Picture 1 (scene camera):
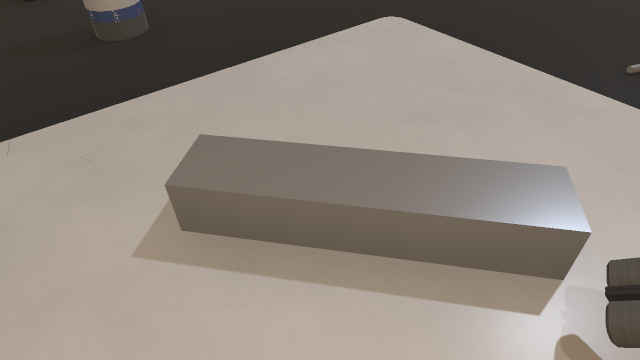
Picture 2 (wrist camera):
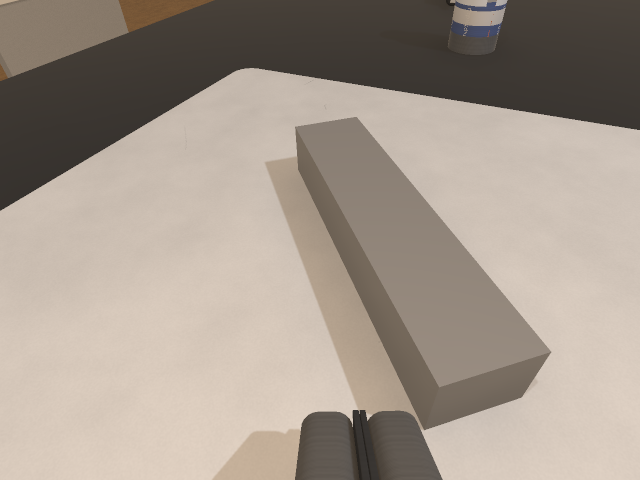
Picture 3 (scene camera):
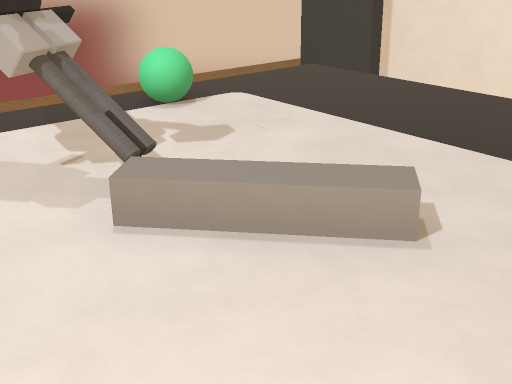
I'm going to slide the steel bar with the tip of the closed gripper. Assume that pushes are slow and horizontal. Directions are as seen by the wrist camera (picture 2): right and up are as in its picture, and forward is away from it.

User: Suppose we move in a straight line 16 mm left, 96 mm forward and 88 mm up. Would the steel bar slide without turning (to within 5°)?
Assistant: Yes.
